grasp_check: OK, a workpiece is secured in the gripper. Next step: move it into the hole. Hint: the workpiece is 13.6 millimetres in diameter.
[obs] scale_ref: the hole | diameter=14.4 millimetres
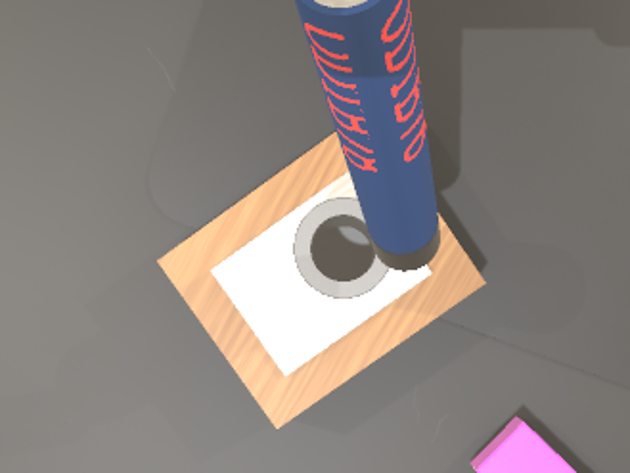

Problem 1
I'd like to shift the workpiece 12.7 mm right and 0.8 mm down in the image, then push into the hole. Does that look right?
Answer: No. That move goes the wrong way. Tilt the workpiece's top 7° right and 16° down in the image, pivoting on its bottom. Move the workpiece 12.7 mm left and 0.8 mm down in the image. Then guide it straight in.
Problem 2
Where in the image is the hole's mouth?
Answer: (343,248)
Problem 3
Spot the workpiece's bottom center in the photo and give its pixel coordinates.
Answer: (406,240)
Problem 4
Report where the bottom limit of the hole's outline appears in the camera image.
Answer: (343,281)
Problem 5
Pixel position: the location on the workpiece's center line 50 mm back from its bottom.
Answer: (383,134)
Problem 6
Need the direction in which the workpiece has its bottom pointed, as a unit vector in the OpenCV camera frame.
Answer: [0.14, 0.15, 0.98]
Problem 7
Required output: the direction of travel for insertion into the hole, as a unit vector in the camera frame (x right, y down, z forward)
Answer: [0.01, -0.14, 0.99]
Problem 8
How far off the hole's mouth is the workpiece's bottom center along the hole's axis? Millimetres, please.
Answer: Unclear when looking along the axis: roughly 13 to 39 mm. A side view would settle it.
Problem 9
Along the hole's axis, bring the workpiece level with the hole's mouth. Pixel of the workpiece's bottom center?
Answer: (401,244)
